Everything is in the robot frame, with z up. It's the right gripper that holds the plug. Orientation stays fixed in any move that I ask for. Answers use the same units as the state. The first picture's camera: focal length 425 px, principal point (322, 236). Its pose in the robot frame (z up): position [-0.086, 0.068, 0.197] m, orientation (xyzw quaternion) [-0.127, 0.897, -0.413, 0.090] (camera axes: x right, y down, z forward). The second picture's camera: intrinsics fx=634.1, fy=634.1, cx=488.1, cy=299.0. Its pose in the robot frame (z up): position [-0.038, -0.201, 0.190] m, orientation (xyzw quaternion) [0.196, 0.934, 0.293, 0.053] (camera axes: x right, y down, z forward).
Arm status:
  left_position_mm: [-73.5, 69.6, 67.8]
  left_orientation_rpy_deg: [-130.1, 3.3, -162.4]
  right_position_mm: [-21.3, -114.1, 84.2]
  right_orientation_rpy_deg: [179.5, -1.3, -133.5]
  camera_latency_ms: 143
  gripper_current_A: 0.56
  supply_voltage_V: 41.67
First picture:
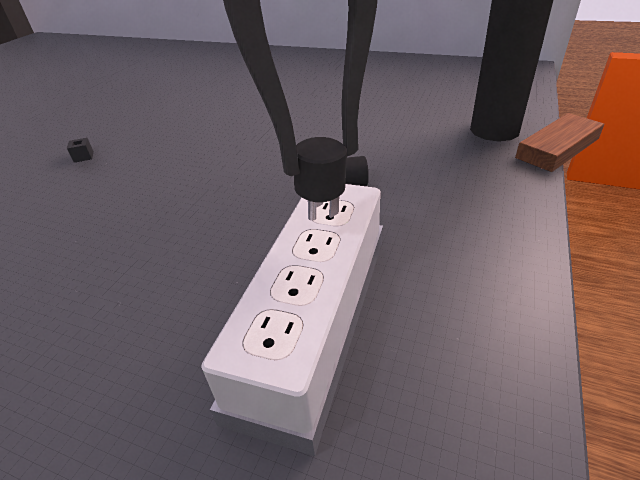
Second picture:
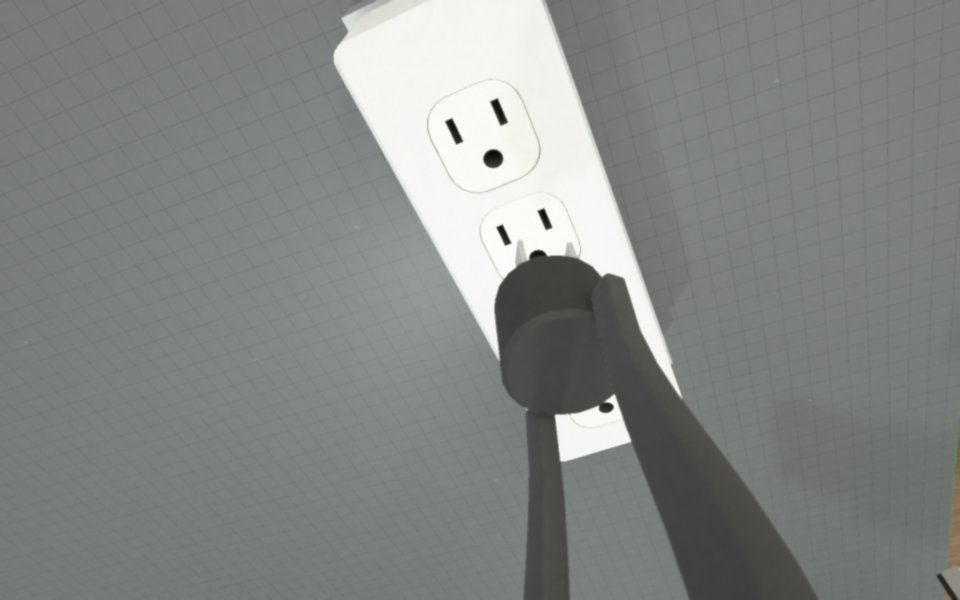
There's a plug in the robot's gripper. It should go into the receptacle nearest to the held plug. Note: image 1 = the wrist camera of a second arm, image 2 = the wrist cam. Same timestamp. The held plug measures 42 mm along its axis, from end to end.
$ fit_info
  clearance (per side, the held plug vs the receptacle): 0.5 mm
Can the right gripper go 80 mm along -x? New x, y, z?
[-101.3, -114.1, 84.2]
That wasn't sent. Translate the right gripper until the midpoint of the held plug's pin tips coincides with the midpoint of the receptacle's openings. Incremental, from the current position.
[2.4, 3.1, -21.0]
